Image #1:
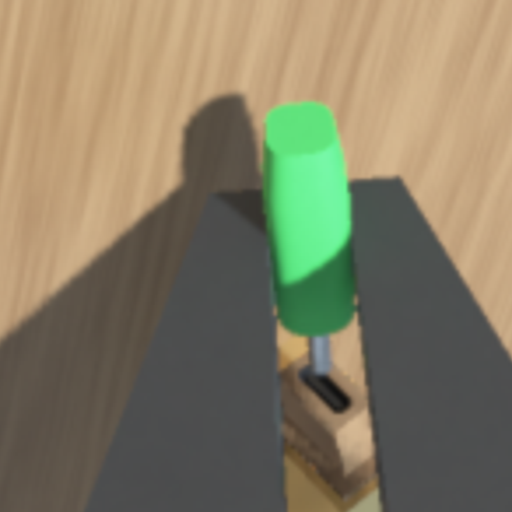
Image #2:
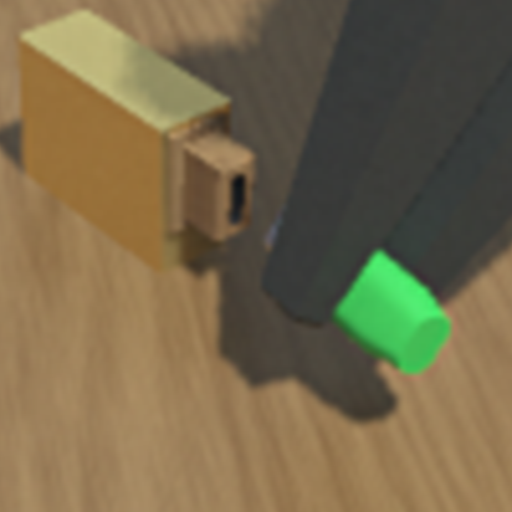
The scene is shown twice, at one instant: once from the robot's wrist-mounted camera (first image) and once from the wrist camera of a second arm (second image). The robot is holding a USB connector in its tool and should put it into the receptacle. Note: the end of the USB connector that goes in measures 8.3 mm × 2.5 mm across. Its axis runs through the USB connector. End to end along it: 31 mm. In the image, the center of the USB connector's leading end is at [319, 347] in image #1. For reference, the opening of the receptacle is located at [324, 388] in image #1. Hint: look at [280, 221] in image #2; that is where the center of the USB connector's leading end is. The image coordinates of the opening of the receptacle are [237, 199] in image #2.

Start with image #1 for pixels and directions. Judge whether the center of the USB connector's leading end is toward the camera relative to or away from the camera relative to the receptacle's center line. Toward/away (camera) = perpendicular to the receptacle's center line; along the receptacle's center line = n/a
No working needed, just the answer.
toward

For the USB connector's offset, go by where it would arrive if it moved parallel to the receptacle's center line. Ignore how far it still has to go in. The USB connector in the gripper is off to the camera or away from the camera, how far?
To the camera, 1 mm.

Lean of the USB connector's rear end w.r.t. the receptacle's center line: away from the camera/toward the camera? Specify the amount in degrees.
3° away

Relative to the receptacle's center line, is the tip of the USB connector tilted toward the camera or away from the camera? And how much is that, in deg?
3° toward

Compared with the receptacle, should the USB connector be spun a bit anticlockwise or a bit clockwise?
anticlockwise

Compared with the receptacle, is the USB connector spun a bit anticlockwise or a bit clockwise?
clockwise

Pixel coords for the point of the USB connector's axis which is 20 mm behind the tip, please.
[307, 213]

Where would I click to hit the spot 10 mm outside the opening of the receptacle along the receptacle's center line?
[310, 334]

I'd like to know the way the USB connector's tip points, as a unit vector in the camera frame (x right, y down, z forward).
[0.06, 0.81, 0.59]

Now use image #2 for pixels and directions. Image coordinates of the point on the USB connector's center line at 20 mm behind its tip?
[370, 298]

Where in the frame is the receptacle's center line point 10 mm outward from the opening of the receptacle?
[285, 232]

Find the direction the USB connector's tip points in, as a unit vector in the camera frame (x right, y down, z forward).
[-0.53, -0.54, 0.65]

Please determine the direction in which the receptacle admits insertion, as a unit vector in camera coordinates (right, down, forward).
[-0.63, -0.49, 0.60]

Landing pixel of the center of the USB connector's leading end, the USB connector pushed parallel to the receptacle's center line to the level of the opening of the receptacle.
[237, 192]

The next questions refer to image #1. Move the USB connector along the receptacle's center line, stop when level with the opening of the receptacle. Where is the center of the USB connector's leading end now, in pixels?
[331, 394]

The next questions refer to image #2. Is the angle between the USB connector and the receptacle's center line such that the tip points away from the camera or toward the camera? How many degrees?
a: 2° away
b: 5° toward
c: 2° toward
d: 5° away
d
